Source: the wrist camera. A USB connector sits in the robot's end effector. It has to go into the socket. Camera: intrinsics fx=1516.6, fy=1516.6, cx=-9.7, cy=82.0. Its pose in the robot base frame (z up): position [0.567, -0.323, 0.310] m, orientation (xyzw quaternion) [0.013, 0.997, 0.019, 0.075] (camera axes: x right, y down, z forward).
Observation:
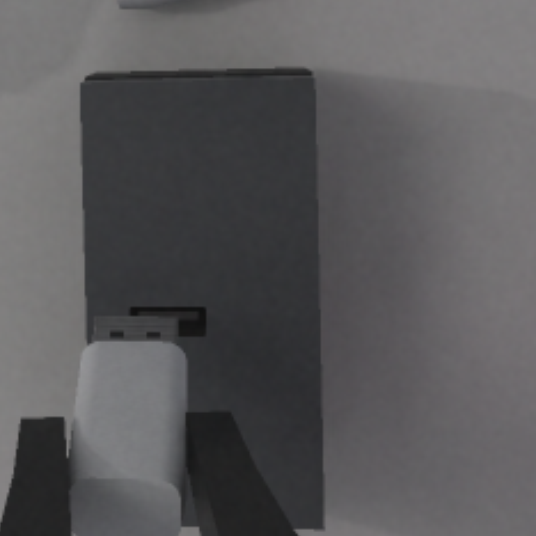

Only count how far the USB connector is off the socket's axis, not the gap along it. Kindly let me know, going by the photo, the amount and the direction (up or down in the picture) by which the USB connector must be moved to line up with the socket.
Down, 3.5 mm

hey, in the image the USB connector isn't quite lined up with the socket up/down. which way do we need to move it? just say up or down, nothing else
down

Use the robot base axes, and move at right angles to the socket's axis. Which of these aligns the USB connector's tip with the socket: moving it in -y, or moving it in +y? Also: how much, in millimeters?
+y, 3.6 mm

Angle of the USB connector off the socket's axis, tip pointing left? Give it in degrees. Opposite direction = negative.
1

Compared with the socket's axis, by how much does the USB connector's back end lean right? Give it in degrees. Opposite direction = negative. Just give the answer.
1

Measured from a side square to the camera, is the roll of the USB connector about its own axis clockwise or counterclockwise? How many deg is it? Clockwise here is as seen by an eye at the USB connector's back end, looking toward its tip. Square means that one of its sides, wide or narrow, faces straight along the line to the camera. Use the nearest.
counterclockwise, 5°

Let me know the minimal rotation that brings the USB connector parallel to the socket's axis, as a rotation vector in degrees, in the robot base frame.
[18, 1, 0]

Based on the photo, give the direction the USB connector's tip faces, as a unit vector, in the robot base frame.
[0.01, -0.30, -0.95]

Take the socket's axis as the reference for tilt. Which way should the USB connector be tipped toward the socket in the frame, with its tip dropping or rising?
dropping

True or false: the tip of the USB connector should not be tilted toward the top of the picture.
True

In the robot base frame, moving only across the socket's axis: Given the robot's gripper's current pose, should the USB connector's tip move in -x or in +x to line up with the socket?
-x

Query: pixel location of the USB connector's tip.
(136, 329)

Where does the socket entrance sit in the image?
(168, 321)

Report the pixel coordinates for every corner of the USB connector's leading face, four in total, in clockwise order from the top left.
(95, 315), (177, 316), (178, 343), (96, 342)

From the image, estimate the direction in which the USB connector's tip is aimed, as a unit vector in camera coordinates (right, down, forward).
[0.12, -0.34, 0.93]

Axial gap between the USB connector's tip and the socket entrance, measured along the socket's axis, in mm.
Unclear when looking along the axis: probably 20 to 46 mm. A look from the side would help.

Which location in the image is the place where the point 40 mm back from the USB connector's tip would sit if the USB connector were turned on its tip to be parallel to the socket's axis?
(118, 395)

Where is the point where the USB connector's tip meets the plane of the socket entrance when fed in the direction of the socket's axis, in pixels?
(144, 299)
